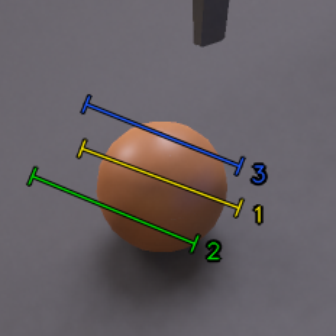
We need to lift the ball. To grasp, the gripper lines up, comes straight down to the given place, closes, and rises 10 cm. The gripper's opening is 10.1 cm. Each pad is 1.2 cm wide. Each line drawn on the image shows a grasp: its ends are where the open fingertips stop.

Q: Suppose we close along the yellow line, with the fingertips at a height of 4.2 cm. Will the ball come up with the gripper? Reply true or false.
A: true
